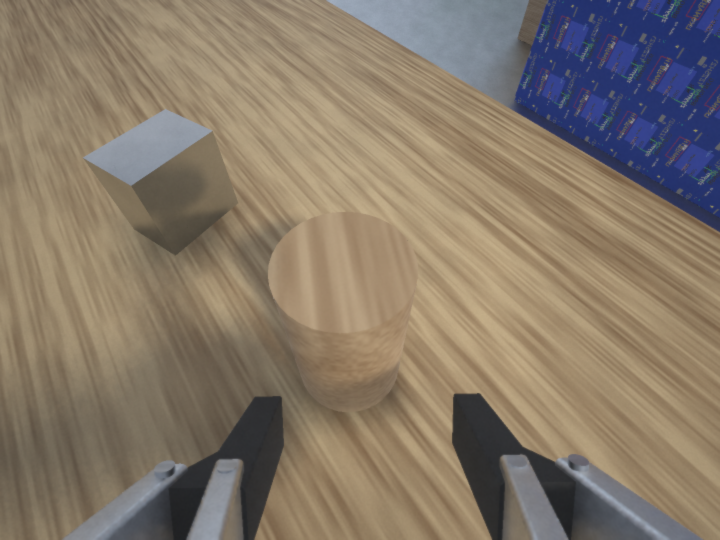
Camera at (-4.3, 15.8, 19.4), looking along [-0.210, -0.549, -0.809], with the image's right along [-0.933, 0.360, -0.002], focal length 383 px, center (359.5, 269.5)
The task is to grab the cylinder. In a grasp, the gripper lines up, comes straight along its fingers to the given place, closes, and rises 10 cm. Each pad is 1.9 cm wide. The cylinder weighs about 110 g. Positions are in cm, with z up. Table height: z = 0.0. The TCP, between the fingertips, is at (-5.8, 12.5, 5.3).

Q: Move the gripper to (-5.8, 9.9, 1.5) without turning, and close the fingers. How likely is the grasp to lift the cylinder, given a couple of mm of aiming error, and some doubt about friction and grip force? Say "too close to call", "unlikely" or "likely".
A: too close to call

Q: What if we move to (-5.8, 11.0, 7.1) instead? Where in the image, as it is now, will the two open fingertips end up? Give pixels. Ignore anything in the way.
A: (263, 365) and (441, 362)
